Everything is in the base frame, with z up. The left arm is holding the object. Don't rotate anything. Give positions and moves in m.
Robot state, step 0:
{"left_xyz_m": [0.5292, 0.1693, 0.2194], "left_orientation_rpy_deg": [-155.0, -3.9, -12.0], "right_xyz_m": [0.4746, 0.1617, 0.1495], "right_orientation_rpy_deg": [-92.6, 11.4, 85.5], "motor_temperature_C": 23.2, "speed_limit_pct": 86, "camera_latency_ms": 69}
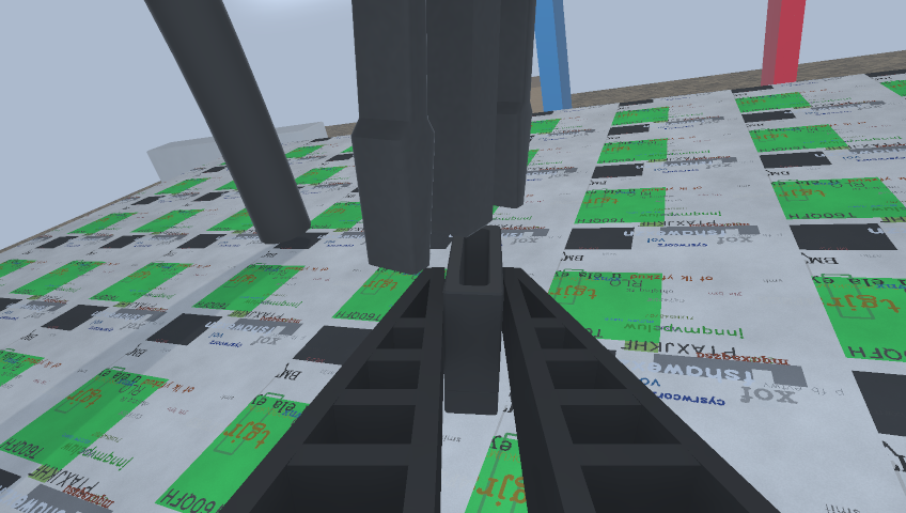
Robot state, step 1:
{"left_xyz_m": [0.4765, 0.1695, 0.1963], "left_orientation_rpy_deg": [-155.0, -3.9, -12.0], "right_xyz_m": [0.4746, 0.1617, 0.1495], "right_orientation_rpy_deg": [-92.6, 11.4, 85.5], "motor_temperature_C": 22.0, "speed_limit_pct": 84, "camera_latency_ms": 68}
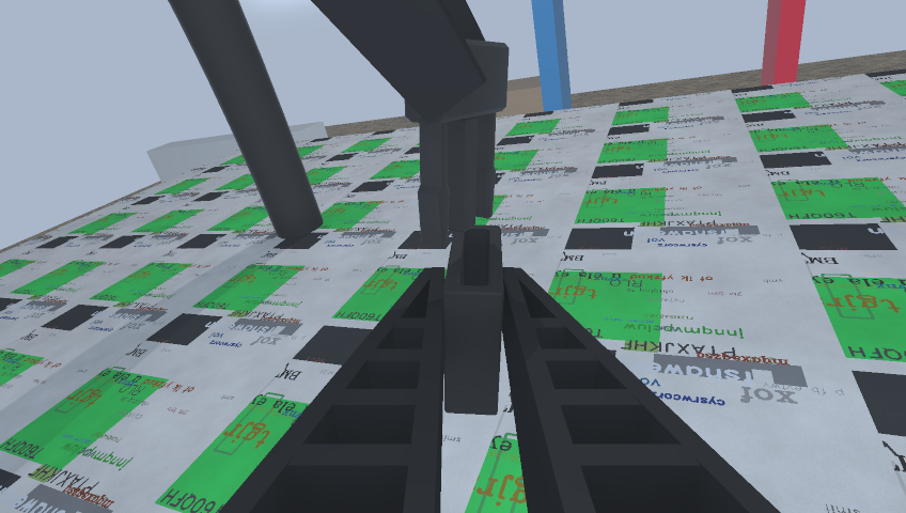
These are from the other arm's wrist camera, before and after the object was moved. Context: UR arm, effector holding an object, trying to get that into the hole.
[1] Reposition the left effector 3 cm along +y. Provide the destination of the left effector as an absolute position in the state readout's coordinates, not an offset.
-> [0.4765, 0.1995, 0.1963]
